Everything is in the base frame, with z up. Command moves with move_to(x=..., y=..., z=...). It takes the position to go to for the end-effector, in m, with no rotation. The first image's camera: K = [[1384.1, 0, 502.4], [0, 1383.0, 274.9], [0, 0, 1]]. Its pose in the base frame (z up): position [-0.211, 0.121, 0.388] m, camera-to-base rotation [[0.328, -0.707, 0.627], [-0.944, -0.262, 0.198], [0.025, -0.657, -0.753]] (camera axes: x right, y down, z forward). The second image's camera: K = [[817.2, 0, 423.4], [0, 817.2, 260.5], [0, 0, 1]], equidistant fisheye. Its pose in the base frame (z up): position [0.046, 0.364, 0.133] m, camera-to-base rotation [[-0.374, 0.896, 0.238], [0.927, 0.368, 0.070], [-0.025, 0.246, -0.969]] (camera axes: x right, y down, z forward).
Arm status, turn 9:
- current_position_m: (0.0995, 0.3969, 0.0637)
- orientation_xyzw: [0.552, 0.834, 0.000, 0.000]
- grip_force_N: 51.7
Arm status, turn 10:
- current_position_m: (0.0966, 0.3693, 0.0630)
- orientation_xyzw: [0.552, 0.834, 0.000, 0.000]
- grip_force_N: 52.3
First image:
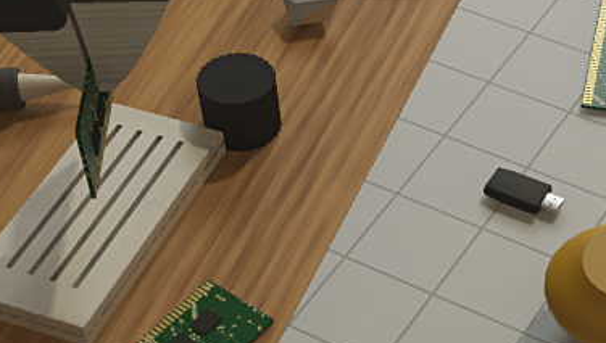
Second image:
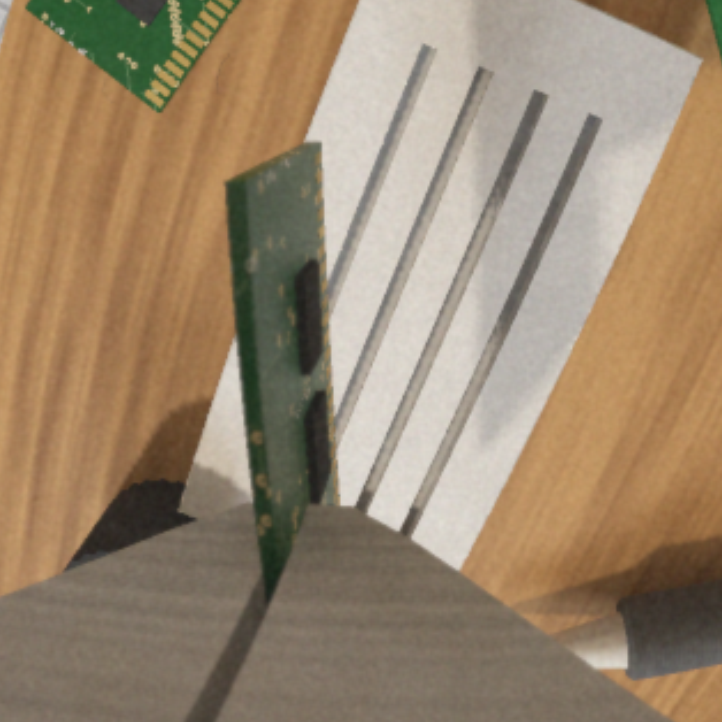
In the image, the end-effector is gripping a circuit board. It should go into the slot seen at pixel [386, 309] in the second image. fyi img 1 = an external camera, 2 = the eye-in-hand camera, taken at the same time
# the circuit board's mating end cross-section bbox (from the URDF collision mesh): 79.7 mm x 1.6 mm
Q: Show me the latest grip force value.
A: 52.3 N

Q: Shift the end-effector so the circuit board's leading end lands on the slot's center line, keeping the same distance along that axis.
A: move_to(x=0.0858, y=0.3698, z=0.0630)

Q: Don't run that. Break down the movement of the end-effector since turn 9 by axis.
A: (-0.0029, -0.0276, -0.0007)

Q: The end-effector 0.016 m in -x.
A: move_to(x=0.0806, y=0.3693, z=0.0630)
